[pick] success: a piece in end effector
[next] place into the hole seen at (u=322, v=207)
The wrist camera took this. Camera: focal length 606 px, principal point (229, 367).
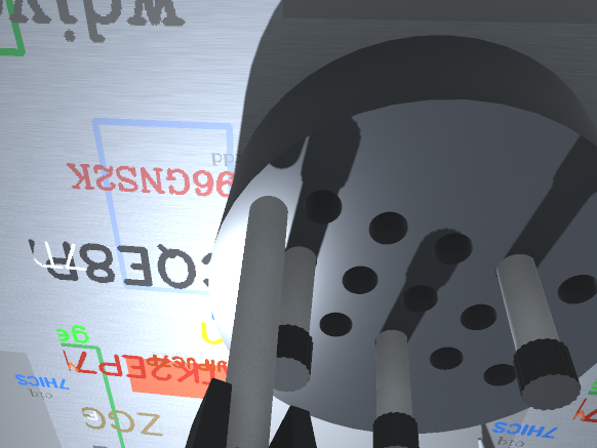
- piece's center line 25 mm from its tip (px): (262, 270)
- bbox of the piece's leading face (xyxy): [251, 195, 286, 223]
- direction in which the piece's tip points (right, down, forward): [0.11, -0.80, 0.59]
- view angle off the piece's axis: 39°
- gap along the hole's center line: 13.8 mm
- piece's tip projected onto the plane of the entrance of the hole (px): (273, 185)
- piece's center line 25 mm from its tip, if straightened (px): (258, 260)

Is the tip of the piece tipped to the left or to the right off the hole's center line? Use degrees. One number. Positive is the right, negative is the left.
-3

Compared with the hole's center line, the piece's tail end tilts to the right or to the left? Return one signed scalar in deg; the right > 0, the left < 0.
3

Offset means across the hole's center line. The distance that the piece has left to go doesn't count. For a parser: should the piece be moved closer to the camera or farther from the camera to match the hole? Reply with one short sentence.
It should be moved farther from the camera.

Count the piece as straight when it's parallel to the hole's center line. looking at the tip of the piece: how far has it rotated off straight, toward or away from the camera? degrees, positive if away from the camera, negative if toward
-8°
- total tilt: 8°
